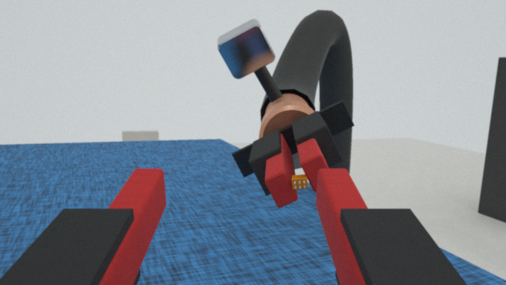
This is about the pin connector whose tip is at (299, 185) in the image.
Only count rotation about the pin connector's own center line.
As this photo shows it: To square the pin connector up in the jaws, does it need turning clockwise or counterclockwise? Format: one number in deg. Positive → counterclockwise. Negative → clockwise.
19.9
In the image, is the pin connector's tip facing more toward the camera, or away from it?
Toward
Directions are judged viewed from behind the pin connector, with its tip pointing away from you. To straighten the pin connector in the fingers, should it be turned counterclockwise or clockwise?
Clockwise
